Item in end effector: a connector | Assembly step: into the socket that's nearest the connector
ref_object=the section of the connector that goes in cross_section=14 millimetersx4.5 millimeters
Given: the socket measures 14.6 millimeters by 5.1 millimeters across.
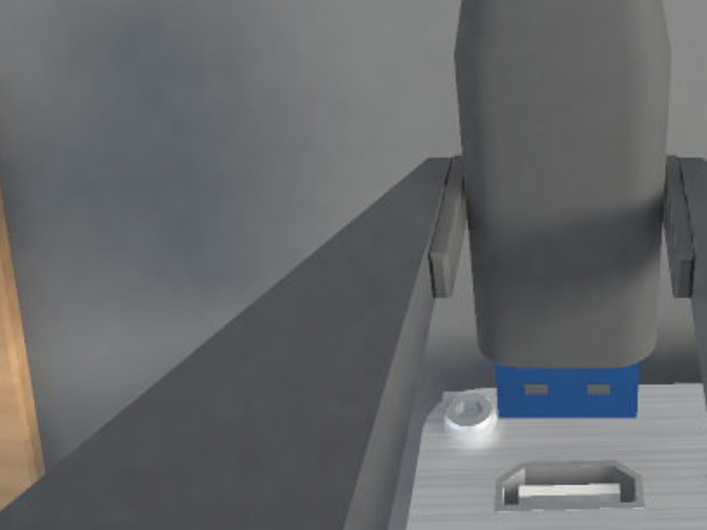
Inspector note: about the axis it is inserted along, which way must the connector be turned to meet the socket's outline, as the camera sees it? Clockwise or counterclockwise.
counterclockwise
